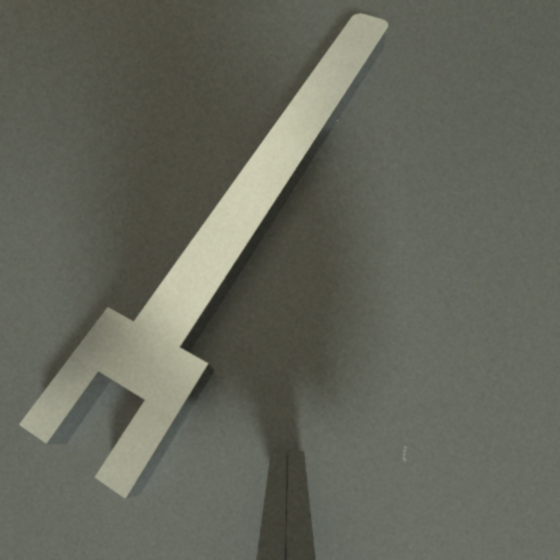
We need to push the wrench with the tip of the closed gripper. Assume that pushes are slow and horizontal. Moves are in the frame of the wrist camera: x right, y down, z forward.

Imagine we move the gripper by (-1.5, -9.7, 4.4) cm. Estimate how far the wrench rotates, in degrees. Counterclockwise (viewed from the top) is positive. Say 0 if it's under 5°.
0

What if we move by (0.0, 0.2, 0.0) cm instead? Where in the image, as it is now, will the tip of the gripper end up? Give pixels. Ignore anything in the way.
(287, 472)

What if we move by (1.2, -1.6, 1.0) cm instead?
(322, 405)
